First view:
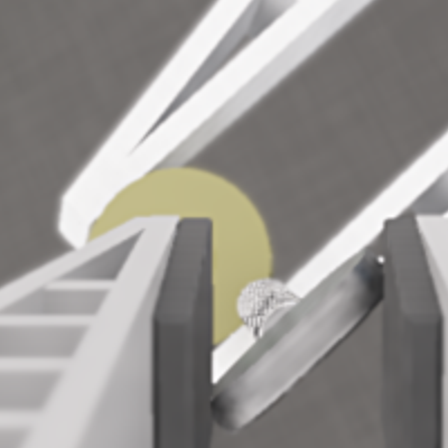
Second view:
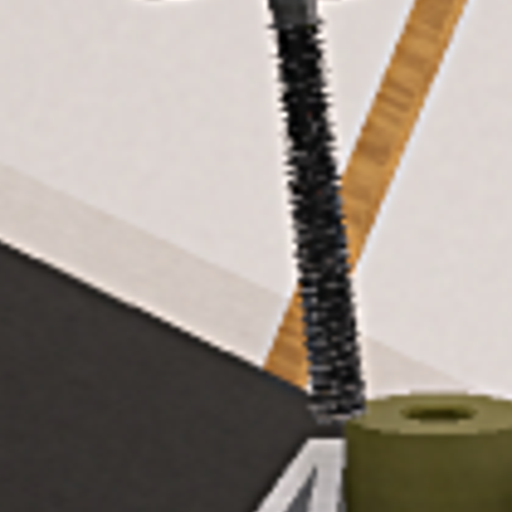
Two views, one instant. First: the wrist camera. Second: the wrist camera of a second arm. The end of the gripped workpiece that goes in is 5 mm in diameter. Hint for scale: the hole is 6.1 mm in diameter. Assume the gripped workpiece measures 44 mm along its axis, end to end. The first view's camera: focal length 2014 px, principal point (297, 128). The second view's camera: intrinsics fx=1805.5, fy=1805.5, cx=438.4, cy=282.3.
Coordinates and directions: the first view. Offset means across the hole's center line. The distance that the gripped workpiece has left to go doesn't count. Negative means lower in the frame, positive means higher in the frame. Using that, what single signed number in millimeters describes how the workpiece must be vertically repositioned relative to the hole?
+4 mm

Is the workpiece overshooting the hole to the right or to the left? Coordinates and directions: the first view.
right

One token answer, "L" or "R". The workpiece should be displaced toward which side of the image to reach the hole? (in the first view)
L

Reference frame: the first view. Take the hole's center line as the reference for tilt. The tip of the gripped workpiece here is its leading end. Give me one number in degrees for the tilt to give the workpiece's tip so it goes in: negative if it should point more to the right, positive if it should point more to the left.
-4.2°

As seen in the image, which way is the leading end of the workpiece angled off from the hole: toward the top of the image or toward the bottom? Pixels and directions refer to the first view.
top

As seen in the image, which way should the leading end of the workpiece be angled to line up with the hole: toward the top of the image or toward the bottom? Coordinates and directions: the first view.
bottom

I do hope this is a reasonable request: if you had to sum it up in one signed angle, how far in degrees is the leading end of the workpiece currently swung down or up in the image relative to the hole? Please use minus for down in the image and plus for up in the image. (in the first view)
+4.1°
